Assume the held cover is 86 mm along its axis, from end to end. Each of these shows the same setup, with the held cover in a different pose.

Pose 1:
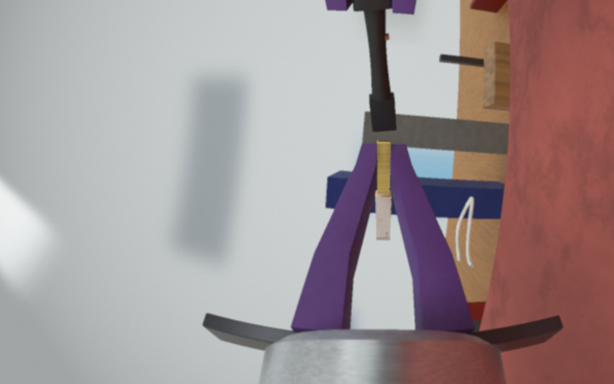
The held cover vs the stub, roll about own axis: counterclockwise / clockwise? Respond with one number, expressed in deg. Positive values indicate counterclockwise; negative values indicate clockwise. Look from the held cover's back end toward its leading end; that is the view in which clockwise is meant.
3
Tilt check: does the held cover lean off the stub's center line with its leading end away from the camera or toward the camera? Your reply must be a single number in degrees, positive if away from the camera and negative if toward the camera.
-1
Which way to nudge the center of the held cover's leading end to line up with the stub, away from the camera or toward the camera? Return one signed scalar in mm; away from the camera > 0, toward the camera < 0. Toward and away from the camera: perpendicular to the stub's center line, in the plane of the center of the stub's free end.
-3.3
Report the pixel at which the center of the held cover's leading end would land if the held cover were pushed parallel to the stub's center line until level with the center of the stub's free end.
[384, 137]

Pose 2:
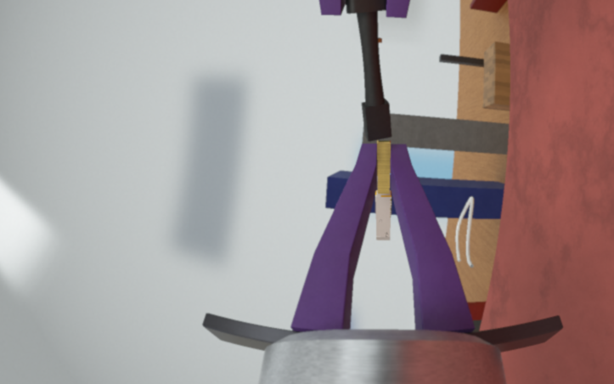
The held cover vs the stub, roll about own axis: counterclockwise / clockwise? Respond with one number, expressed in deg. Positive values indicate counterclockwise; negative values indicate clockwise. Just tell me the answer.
17
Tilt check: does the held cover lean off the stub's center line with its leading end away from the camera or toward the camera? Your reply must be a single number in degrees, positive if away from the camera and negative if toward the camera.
-11
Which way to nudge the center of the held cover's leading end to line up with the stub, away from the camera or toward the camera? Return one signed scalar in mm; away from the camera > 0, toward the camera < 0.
1.9
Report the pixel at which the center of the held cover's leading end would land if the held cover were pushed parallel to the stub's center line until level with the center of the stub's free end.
[378, 143]

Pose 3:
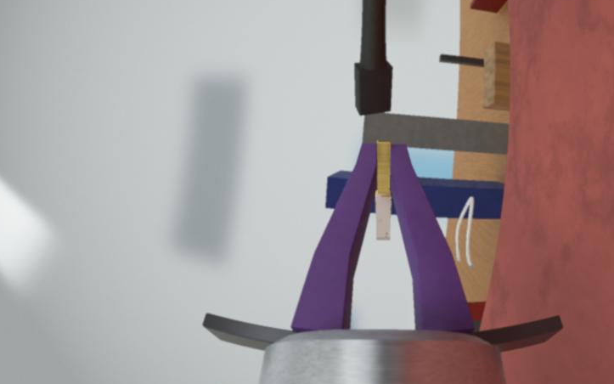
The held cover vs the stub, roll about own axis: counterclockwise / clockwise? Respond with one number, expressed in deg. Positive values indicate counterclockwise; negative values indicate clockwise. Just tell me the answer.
18
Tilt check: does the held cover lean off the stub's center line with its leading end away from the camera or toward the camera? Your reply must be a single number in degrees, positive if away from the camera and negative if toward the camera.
-1
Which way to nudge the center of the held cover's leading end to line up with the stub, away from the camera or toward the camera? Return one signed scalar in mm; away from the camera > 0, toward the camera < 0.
25.8
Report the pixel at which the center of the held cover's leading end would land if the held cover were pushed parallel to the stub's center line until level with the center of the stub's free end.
[374, 174]

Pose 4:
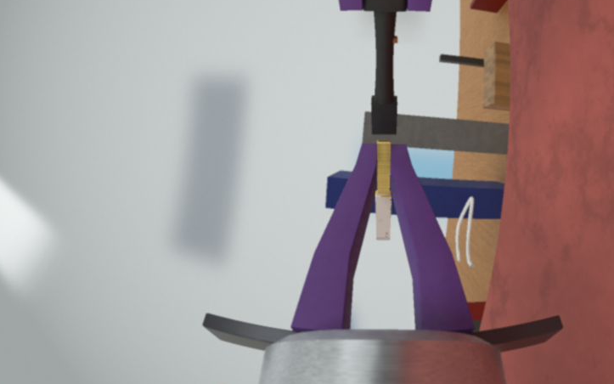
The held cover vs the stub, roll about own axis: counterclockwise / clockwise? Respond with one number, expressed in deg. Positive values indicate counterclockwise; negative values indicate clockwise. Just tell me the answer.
0
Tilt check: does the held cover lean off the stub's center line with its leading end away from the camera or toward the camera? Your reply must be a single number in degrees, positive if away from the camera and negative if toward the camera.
0
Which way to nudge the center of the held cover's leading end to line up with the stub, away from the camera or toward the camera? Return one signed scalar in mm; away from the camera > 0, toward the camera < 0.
0.0
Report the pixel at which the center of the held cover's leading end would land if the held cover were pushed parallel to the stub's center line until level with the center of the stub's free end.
[383, 141]

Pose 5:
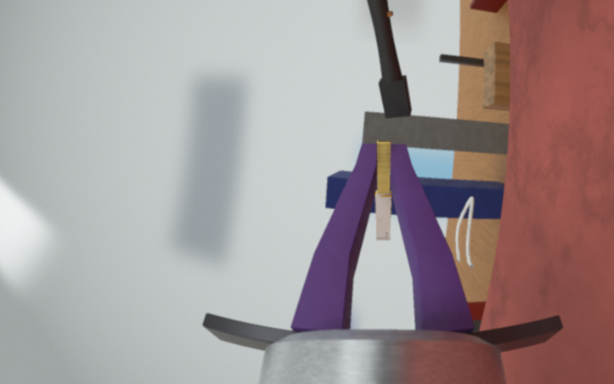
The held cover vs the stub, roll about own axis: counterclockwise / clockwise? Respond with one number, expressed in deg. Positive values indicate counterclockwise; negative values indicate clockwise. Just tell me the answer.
-9
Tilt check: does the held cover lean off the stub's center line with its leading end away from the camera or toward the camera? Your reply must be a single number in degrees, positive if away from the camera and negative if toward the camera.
-8
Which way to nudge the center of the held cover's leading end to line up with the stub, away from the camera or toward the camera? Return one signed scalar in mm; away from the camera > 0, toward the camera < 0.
0.3
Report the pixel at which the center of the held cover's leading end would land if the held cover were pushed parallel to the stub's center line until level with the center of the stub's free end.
[397, 141]

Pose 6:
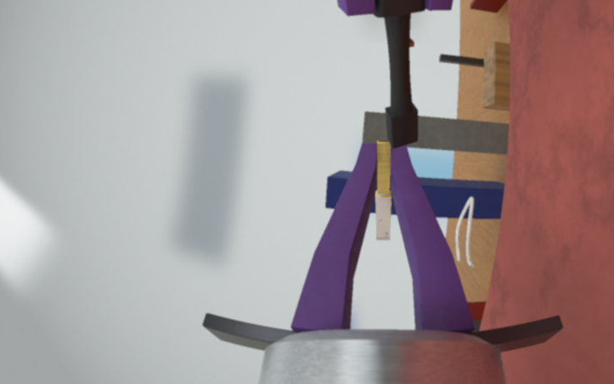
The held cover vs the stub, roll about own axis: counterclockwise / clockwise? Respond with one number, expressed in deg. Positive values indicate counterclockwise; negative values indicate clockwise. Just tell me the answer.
19
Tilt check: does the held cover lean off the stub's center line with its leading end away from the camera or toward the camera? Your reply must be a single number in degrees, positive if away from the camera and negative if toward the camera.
6
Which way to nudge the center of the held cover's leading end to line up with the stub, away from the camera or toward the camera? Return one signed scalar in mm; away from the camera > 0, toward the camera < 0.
14.0
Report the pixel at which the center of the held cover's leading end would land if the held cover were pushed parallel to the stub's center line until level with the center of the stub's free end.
[401, 158]

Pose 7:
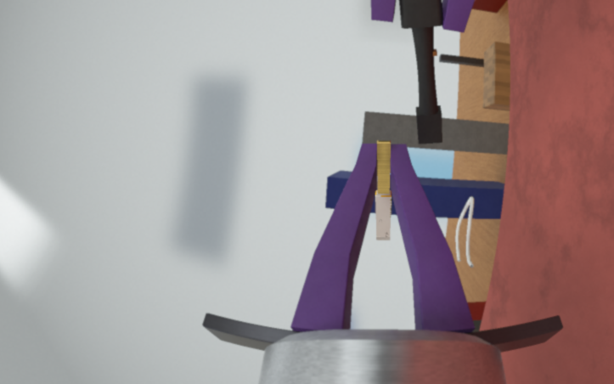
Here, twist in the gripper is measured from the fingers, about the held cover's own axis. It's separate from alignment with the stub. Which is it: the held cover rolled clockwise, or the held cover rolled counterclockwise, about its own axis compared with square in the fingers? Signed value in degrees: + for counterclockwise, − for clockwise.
0
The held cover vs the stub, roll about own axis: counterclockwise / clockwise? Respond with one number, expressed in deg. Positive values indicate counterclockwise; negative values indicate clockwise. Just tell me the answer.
-4
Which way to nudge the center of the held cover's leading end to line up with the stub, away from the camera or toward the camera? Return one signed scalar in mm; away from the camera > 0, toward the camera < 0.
-2.6
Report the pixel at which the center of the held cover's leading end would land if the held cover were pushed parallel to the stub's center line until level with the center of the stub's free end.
[429, 141]

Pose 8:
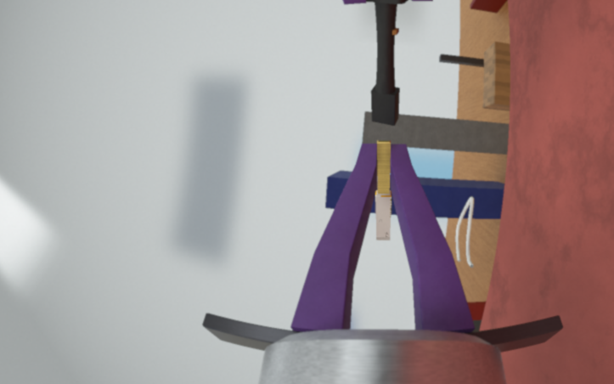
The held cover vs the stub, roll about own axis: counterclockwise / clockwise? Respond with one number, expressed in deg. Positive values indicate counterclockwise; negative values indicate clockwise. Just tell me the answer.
-18
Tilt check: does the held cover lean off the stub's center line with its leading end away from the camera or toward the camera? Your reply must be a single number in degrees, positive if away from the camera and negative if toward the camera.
2
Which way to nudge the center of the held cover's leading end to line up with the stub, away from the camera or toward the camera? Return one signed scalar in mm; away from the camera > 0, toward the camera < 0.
-5.2
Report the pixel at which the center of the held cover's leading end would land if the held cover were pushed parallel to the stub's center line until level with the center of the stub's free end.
[385, 135]
